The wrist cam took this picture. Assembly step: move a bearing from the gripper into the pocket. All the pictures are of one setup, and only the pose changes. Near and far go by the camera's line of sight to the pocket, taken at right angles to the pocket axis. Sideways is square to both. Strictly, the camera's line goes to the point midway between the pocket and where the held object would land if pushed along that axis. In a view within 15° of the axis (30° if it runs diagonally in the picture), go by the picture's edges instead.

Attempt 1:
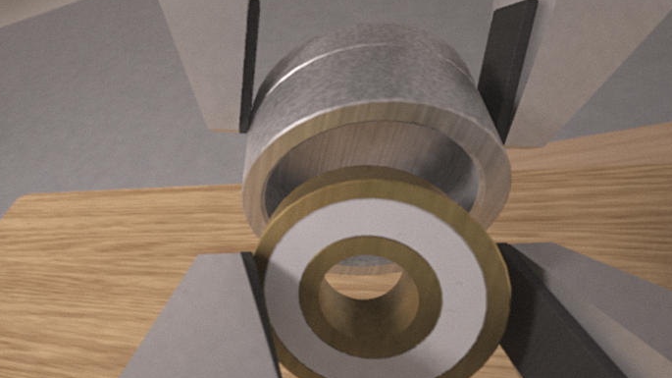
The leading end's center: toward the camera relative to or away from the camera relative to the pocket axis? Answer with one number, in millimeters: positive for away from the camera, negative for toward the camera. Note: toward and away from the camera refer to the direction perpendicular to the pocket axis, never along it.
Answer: 5.1
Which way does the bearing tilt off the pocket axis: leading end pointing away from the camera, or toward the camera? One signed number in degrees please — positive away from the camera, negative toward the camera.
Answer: 34
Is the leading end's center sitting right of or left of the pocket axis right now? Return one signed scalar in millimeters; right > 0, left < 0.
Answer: -1.9
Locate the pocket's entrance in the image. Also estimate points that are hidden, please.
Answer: (364, 204)

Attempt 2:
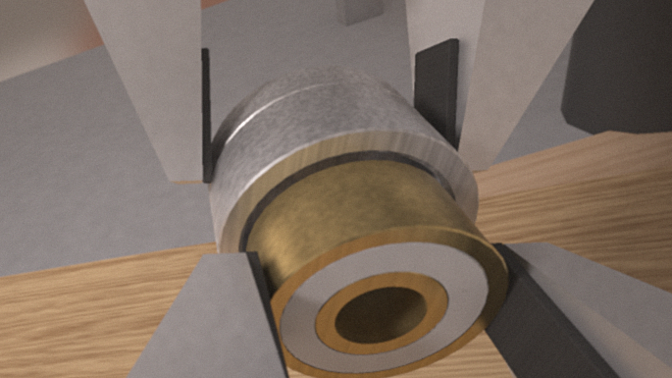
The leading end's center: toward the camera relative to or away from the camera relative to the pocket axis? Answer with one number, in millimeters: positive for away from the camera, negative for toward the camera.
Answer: -0.2
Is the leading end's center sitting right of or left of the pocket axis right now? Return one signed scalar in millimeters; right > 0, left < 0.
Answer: 0.1
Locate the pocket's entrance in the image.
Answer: (344, 241)
